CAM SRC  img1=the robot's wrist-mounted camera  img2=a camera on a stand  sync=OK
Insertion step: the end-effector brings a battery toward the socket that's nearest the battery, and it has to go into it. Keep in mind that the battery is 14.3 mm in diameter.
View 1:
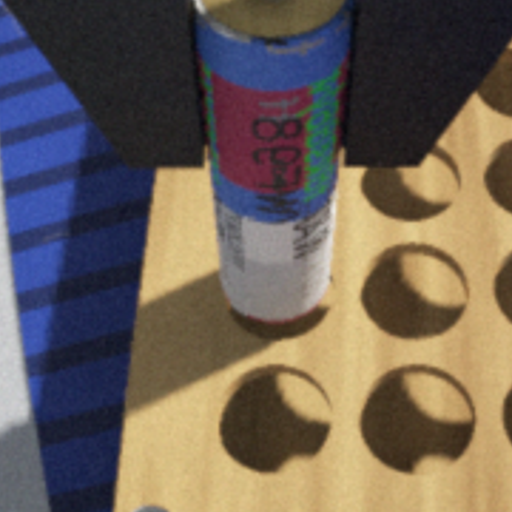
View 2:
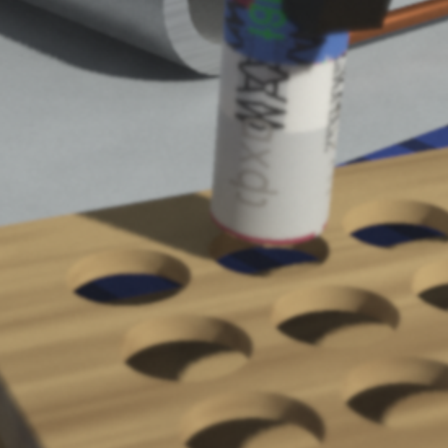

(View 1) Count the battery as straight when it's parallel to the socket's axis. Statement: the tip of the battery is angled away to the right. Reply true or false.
false
